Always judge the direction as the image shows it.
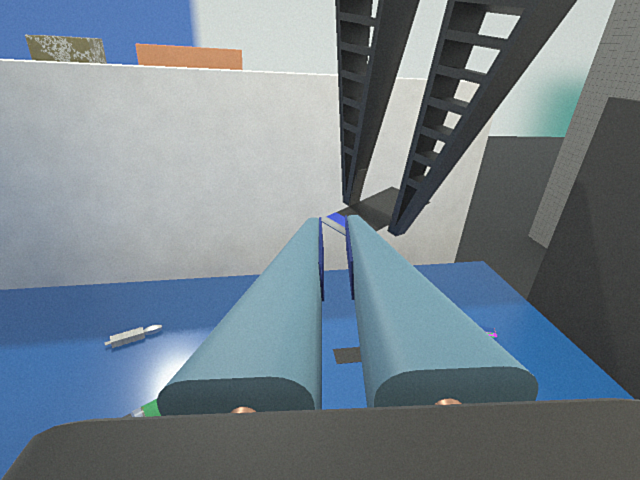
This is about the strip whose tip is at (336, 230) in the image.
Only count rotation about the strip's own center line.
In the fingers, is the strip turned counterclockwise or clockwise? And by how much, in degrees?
counterclockwise, 6°

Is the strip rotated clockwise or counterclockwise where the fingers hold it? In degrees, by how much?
counterclockwise, 6°

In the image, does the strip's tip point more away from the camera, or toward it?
toward
